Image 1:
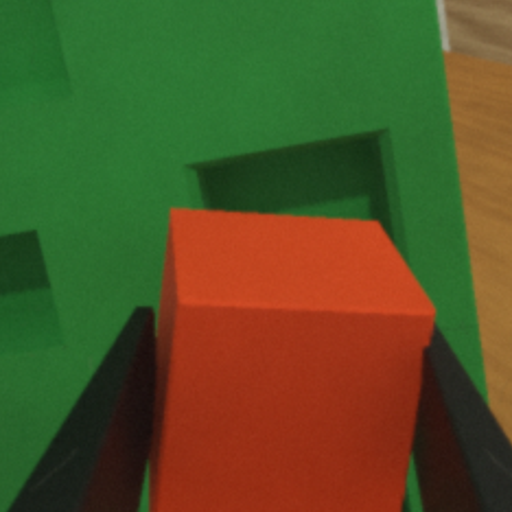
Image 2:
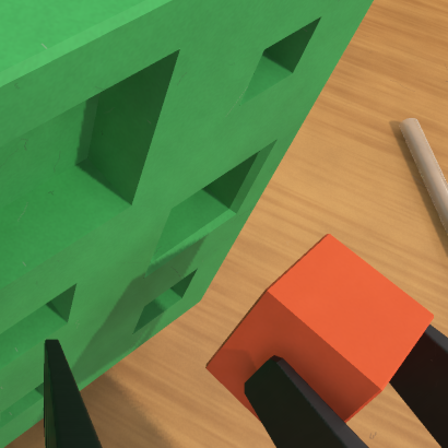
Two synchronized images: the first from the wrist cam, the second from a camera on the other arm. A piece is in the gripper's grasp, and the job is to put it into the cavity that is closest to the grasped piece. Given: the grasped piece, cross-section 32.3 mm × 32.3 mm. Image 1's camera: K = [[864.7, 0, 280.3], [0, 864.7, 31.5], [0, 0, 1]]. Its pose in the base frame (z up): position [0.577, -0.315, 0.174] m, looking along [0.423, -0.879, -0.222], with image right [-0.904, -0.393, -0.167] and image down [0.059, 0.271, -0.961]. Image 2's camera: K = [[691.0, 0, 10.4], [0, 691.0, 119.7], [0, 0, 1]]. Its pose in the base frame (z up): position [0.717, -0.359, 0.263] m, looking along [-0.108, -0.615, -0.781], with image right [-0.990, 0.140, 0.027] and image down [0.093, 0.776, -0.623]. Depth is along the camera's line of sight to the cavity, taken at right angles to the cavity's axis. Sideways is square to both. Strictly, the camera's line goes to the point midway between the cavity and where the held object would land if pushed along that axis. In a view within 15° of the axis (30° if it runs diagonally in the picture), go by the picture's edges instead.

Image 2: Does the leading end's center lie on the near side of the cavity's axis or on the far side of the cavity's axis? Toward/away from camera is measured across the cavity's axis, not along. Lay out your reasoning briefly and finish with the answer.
Image 2: leading end at (266, 299), cavity at (207, 211)
Image 1: leading end at (262, 310), cavity at (303, 241)
Let g be the gap along the axis, d the offset away from image 2's camera, and s the offset to the right in image 2
s ≈ -5.3 mm
In image 2 it looks 24.9 mm out along the axis: 0.97 g + 0.24 d = 24.9
In image 1 it looks 9.2 mm out along the axis: 0.45 g + 0.76 d - 0.47 s = 9.2
Solving: g = 27.5 mm, d = -7.5 mm
Answer: near side
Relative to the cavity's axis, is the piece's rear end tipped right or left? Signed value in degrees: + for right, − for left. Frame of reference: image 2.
5
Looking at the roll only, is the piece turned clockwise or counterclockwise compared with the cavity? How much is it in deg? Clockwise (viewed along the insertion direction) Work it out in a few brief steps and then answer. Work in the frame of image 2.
Across its leading end, its midline runs from (237, 334) to (297, 260)
Matched to the cavity, that would run from (247, 324) to (286, 270)
So it's rolled about 17° clockwise
Answer: clockwise, 17°
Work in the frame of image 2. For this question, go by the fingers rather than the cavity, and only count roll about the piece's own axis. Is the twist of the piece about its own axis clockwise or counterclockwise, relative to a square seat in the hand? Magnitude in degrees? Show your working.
Across its leading end, its midline runs from (237, 334) to (297, 260)
Square in the fingers, that would run from (242, 330) to (293, 264)
So it's rolled about 8° clockwise
Answer: clockwise, 8°
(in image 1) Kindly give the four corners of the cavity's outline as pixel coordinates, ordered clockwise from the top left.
(195, 173), (380, 139), (405, 306), (229, 339)
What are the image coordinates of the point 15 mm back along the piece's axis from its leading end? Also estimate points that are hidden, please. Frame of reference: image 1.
(277, 364)
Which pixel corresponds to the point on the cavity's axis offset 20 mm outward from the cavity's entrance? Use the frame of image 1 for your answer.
(313, 296)
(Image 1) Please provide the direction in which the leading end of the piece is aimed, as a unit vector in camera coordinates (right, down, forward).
[-0.15, -0.19, 0.97]
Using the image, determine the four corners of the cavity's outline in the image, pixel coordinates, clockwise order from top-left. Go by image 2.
(175, 209), (270, 146), (233, 213), (150, 272)
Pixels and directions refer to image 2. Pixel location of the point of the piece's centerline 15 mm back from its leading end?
(317, 344)
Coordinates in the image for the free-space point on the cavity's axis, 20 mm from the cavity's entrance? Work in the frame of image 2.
(262, 266)
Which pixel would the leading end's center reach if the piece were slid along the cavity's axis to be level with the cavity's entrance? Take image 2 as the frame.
(189, 220)
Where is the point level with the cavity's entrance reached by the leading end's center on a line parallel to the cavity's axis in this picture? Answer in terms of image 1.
(256, 233)
